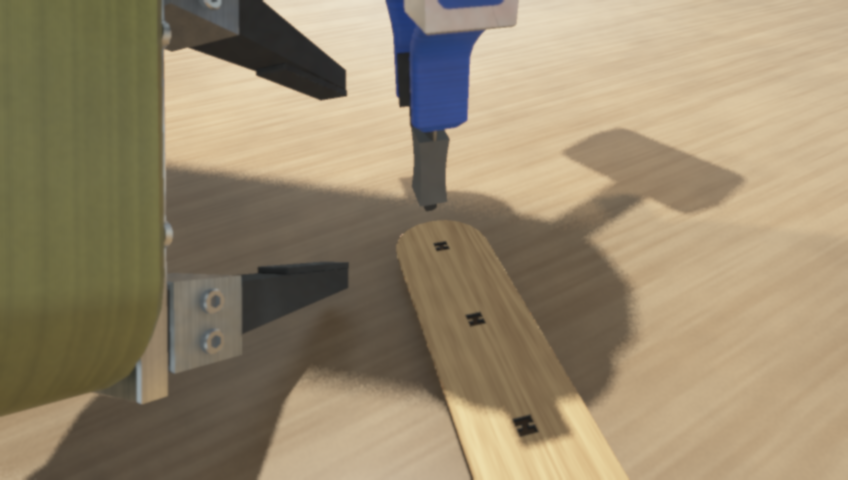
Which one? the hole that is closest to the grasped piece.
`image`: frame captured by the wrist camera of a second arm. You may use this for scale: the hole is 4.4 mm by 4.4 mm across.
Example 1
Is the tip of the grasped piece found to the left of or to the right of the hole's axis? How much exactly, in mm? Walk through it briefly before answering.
Tip at (428, 208), hole at (441, 246)
Gap along the axis ≈ 15.3 mm
Pushed straight in, it lands at (429, 245)
Its miss has a component of 12.1 px to the left
Scale that way ≈ 2.93 px/mm
Offset = 12.1 / 2.93 = 4.1 mm
=> Left, 4.1 mm
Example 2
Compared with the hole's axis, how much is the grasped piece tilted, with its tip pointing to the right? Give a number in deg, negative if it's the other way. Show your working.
Tip at (428, 208)
20 mm back along its center line: (429, 156)
If it were straight, that would be at (428, 153)
The difference has a component of 1.1 px to the right
At about 3.37 px/mm, that's 1.1 / 3.37 = 0.3 mm
Its top leans asin(0.3 / 20) = 1° that way, so its tip points to the left
=> -1
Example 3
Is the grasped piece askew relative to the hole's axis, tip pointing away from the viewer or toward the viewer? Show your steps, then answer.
Tip at (428, 208)
20 mm back along its center line: (429, 156)
If it were straight, that would be at (428, 153)
The difference has a component of 2.4 px toward the viewer
At about 1.63 px/mm, that's 2.4 / 1.63 = 1.5 mm
Its top leans asin(1.5 / 20) = 4° that way, so its tip points away from the viewer
=> Away
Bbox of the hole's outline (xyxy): [433, 241, 449, 250]
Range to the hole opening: 16.8 cm
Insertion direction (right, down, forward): [0.01, 0.79, 0.62]
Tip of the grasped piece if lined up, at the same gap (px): (441, 209)
